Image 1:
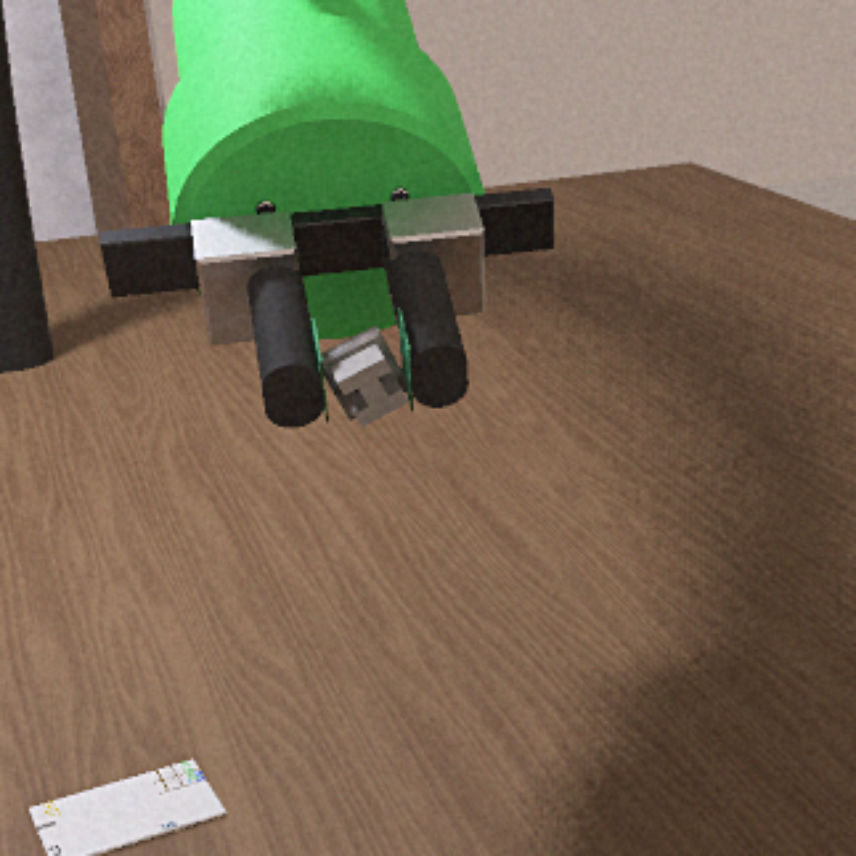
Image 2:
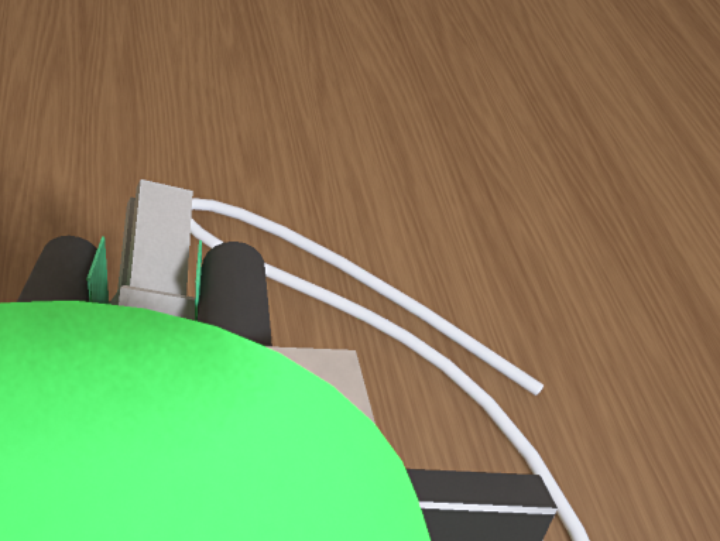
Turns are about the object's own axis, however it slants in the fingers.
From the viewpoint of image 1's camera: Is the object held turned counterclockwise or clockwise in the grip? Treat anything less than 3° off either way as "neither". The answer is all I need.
Counterclockwise

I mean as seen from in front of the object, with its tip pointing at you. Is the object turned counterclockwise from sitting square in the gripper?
Yes
